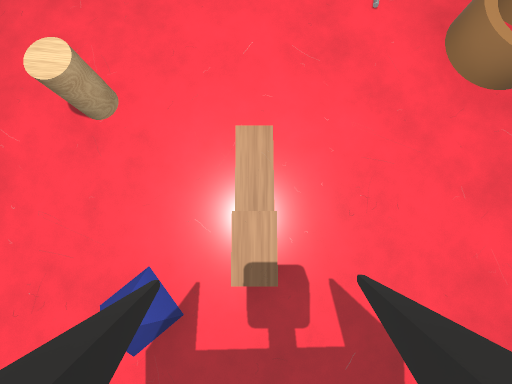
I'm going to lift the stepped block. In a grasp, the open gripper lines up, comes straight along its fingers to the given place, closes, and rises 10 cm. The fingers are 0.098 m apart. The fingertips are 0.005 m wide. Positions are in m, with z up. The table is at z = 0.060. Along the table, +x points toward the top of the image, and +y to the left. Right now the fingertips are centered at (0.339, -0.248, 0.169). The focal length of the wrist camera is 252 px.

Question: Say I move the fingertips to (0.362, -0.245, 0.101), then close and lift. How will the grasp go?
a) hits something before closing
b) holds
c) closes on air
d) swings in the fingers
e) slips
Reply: c
